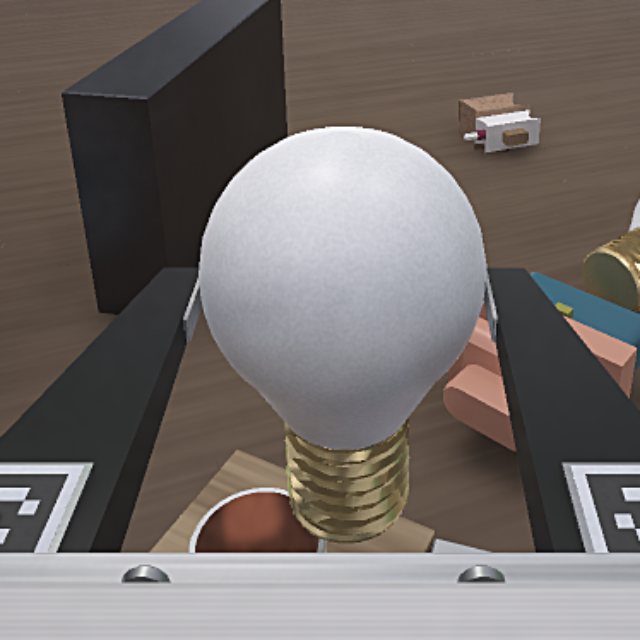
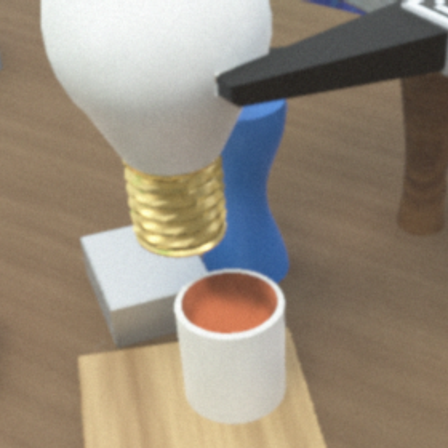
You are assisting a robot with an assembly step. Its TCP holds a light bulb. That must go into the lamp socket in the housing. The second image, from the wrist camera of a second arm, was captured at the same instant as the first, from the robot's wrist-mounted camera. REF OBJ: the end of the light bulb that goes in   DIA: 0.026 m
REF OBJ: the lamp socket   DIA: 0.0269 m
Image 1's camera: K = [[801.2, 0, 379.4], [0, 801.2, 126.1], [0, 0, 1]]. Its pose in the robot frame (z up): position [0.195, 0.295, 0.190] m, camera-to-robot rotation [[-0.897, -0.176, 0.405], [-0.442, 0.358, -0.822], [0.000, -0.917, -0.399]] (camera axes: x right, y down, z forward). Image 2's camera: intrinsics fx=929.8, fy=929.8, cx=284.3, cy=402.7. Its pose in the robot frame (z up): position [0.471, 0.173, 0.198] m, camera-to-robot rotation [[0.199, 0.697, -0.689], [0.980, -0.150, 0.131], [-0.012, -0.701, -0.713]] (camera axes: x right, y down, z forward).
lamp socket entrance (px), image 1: (257, 541)
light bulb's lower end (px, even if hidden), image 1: (348, 494)
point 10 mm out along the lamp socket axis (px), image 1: (254, 508)
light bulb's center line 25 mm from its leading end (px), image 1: (346, 403)
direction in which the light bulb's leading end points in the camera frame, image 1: [0.00, 0.92, 0.40]
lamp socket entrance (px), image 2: (229, 301)
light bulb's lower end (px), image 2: (181, 232)
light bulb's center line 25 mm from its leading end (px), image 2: (172, 151)
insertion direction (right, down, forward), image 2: [0.01, 0.70, 0.71]
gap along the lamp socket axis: 12.5 mm
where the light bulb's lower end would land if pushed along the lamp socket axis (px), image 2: (185, 268)
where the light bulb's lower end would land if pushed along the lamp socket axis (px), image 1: (349, 536)
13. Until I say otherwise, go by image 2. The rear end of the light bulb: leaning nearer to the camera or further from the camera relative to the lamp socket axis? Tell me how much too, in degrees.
0°
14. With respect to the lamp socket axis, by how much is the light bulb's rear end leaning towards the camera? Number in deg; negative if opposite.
0
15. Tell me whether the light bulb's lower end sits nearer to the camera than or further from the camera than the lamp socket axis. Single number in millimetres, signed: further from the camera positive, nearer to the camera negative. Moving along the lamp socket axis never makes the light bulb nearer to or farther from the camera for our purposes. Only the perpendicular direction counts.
16.5
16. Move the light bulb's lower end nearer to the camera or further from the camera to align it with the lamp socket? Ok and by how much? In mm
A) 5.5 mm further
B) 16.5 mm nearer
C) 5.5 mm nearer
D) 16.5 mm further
B
